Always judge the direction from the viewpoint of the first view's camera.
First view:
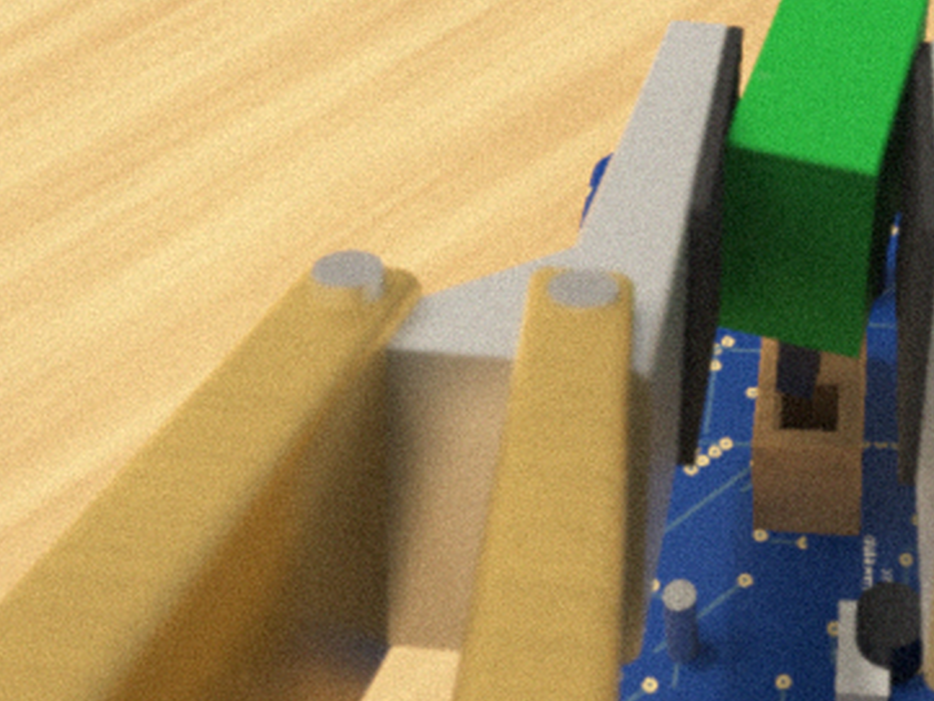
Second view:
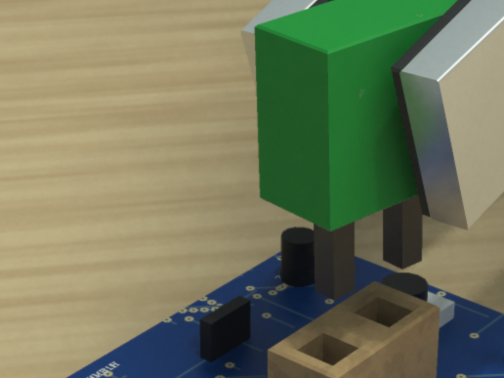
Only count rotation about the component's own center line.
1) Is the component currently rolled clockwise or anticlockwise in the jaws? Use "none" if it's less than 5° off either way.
Clockwise
